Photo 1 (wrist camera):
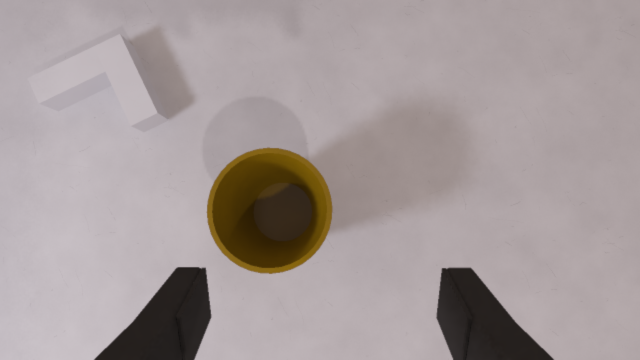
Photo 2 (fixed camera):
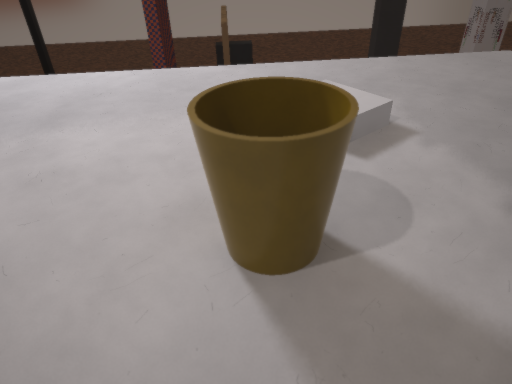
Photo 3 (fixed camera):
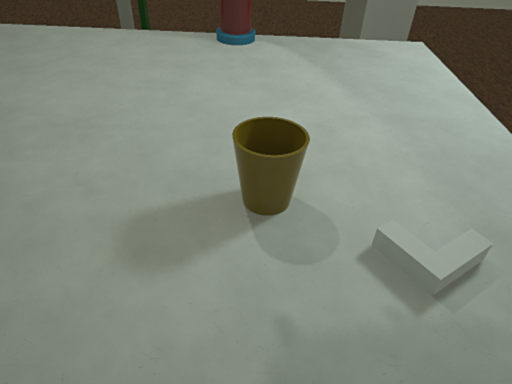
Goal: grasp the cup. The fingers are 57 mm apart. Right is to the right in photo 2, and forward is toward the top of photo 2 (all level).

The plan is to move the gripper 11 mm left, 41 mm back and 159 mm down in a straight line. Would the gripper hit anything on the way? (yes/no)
no
